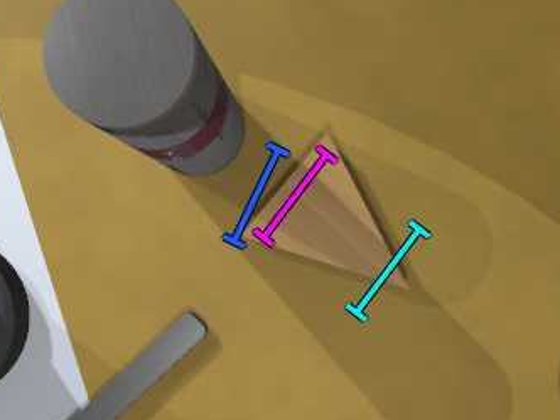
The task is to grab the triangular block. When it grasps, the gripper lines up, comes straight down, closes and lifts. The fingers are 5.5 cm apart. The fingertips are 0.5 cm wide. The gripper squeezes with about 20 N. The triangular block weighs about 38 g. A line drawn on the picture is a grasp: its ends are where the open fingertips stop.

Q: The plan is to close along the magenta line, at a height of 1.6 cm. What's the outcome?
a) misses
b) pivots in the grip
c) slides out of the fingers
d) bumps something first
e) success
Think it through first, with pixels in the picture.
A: Open fingertips: (263, 237) and (326, 154)
Way in: a finger hits the triangular block at (258, 241).
Answer: d
